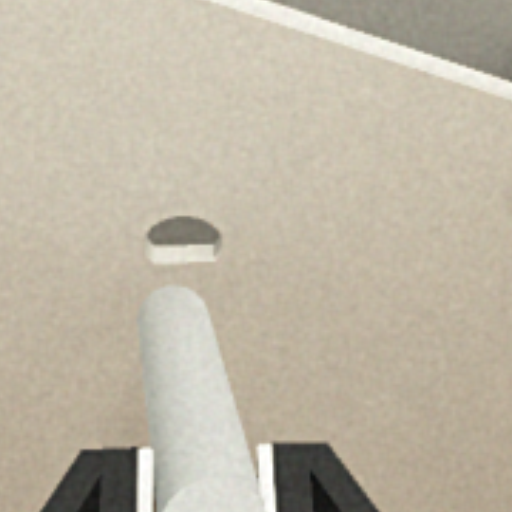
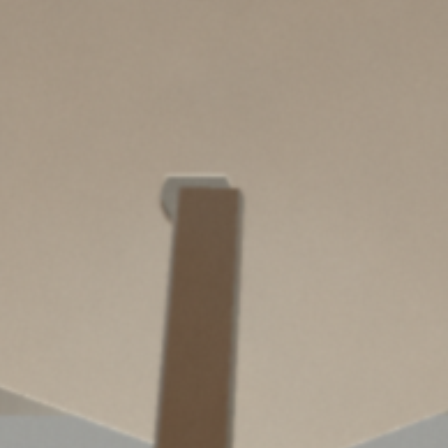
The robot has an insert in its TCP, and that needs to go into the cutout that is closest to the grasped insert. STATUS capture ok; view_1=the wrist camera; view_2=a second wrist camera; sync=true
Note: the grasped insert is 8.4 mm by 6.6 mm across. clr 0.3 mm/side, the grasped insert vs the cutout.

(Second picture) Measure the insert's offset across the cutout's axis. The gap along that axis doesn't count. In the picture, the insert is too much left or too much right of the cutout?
Too much right

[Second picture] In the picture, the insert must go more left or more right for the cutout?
More left

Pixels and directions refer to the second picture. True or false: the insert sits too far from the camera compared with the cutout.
False

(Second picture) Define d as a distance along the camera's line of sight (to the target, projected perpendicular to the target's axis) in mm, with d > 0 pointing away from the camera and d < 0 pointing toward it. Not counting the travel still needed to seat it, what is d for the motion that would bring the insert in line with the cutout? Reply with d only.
2.7

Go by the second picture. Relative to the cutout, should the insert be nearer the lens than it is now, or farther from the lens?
Farther

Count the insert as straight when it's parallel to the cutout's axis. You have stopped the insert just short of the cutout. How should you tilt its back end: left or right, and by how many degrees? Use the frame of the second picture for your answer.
Right, 5°

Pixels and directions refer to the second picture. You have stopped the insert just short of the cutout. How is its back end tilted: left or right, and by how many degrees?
Left, 5°

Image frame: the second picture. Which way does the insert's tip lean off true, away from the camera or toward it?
Toward

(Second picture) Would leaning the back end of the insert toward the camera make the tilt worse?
No

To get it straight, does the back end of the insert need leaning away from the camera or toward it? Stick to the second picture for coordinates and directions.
Toward the camera
